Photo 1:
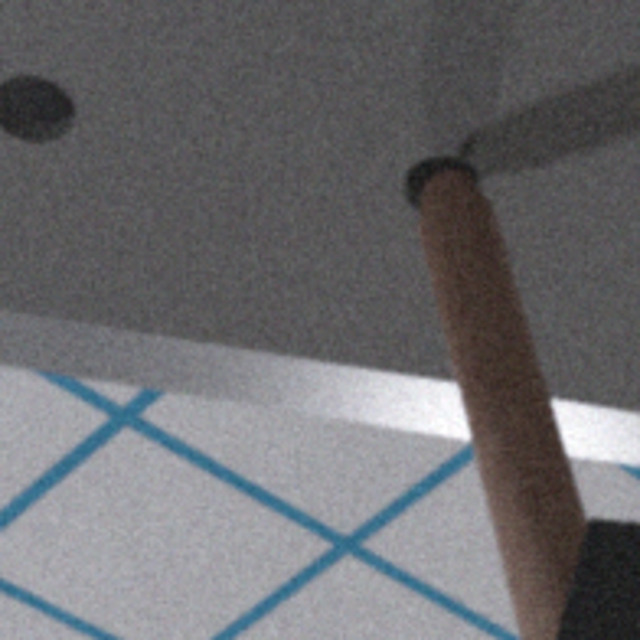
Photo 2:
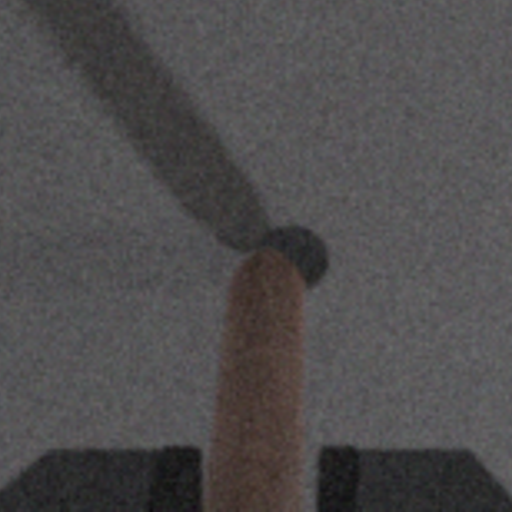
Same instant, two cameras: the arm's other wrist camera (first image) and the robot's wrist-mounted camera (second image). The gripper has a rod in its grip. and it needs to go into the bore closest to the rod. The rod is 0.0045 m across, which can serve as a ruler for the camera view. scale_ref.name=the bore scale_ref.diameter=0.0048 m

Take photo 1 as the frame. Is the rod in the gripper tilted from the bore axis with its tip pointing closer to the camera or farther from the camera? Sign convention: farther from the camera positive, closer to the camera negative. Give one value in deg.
-4

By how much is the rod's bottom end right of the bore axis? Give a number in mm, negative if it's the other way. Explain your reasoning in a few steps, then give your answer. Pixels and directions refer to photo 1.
Tip at (448, 189), bore at (443, 187)
Gap along the axis ≈ 1.8 mm
Pushed straight in, it lands at (449, 170)
Its miss has a component of 5.4 px right
Scale that way ≈ 16.71 px/mm
Offset = 5.4 / 16.71 = 0.3 mm
Answer: +0.3

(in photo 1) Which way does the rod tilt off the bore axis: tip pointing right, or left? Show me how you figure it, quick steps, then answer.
Tip at (448, 189)
20 mm back along its center line: (522, 458)
If it were straight, that would be at (435, 445)
The difference has a component of 88.1 px right
At about 20.06 px/mm, that's 88.1 / 20.06 = 4.4 mm
Its back end leans asin(4.4 / 20) = 13° that way, so its tip points left
Answer: left

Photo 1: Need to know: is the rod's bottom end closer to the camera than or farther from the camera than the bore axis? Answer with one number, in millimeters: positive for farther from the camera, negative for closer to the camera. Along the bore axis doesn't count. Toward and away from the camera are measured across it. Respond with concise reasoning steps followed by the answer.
Photo 1: tip at (448, 189), bore at (443, 187)
Photo 2: tip at (267, 274), bore at (291, 259)
Let g be the gap along the axis, d the offset away from photo 1's camera, and s the offset to the right in photo 1
s ≈ 0.3 mm
In photo 1 it looks 0.1 mm out along the axis: 0.63 g + 0.78 d = 0.1
In photo 2 it looks -1.4 mm across the axis (right is positive): 0.98 d - 0.2 s = -1.4
Solving: g = 1.9 mm, d = -1.4 mm
Answer: -1.4
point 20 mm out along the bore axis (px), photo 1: (429, 436)
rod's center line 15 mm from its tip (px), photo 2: (261, 379)
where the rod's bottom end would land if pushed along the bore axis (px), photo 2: (269, 257)

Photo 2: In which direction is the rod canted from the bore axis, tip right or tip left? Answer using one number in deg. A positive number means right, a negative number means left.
-1
